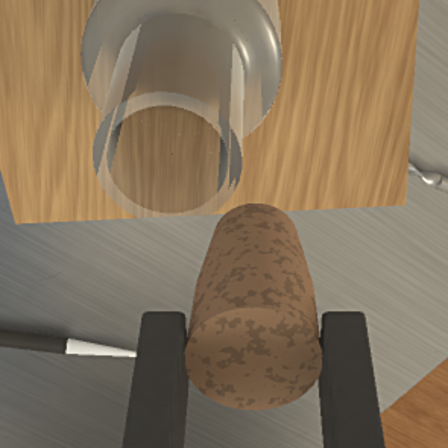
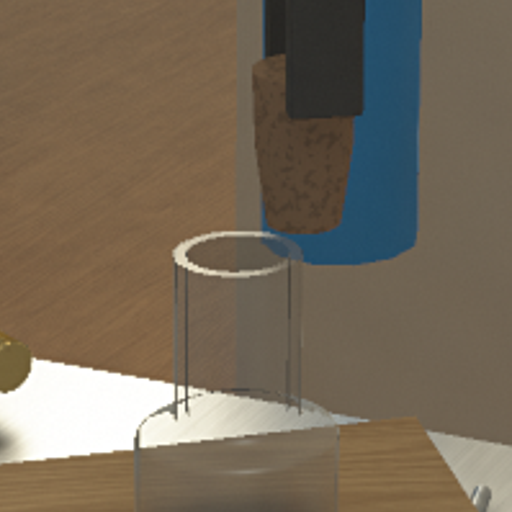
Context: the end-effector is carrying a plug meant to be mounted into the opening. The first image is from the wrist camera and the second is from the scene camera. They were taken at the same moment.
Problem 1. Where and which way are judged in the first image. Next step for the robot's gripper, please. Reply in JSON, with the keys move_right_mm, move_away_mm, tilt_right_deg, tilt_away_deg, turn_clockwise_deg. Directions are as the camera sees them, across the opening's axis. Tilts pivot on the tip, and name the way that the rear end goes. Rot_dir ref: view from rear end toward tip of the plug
{"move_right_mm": -18.4, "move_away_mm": -16.2, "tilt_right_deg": 1, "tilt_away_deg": 0, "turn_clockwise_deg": 0}

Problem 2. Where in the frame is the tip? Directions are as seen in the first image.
[255, 239]

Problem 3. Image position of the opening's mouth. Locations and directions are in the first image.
[167, 161]

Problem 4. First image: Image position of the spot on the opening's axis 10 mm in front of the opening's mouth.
[163, 189]

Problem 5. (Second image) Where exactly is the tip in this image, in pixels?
[303, 221]

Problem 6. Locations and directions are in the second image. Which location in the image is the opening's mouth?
[238, 253]

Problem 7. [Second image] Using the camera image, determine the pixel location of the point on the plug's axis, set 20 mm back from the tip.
[304, 139]

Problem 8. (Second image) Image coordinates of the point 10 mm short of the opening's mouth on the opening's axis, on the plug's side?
[238, 211]

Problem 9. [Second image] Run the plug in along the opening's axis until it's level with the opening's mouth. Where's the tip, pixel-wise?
[303, 222]

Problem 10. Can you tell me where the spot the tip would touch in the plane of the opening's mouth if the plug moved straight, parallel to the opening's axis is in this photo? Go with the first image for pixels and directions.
[255, 238]

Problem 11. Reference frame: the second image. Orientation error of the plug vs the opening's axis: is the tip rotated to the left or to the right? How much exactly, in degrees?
0 degrees
